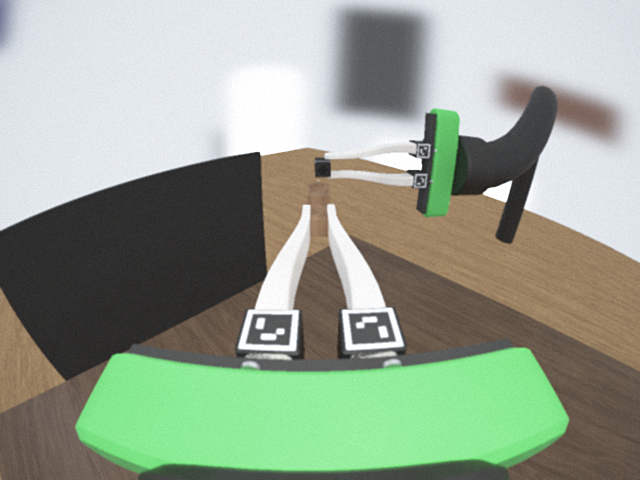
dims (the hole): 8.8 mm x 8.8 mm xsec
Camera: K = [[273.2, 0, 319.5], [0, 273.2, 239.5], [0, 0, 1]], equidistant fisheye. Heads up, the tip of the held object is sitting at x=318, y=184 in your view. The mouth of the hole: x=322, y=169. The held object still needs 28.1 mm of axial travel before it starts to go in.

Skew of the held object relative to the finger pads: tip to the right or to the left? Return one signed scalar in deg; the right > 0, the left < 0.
0

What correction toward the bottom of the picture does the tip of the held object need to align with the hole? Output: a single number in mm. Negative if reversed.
-6

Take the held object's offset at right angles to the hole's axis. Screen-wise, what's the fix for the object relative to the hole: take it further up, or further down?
Take it further up on the screen.

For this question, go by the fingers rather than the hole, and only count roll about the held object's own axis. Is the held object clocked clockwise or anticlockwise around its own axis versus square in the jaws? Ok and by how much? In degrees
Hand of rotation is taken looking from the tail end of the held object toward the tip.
Can't tell exactly from this view: somewhere between 18 deg clockwise and 11 deg anticlockwise. A closer look or another angle would help.

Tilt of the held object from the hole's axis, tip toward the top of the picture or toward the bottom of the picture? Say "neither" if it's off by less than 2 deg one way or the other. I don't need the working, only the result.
neither

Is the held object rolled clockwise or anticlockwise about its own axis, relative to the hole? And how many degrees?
Unclear from this view: probably between 13 deg clockwise and 15 deg anticlockwise. A closer look or another angle would help.
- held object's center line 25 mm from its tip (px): x=318, y=194
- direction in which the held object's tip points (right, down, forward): [-0.01, -0.47, 0.88]
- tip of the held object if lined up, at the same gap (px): x=323, y=177
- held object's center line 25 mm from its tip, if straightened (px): x=318, y=194
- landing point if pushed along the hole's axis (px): x=318, y=175
